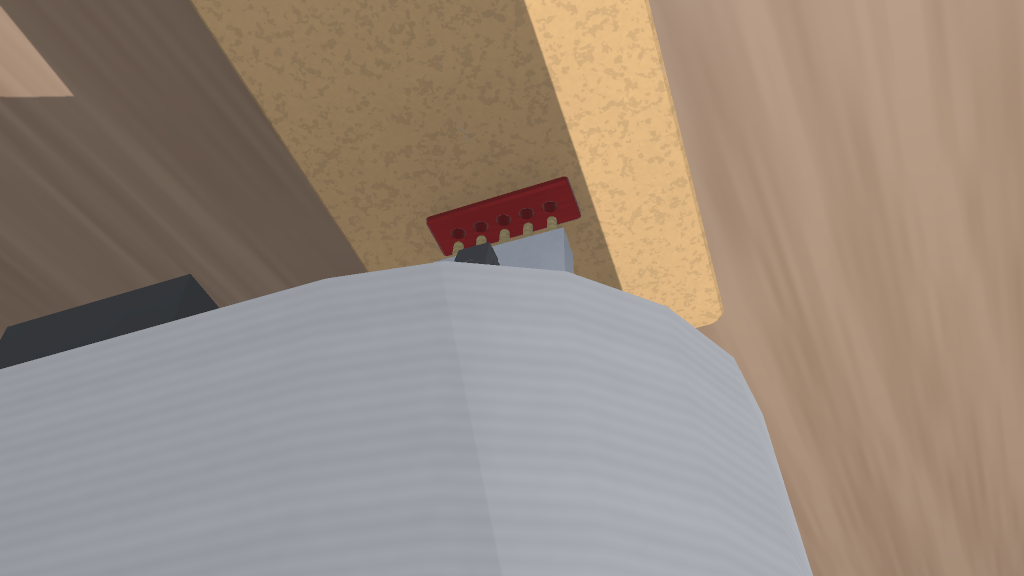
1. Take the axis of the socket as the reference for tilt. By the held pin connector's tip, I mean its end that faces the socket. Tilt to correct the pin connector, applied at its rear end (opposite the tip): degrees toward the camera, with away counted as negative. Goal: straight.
-10°
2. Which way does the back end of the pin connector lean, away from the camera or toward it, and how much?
Toward the camera, 10 degrees.
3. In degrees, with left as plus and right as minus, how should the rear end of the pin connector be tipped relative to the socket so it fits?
-4°
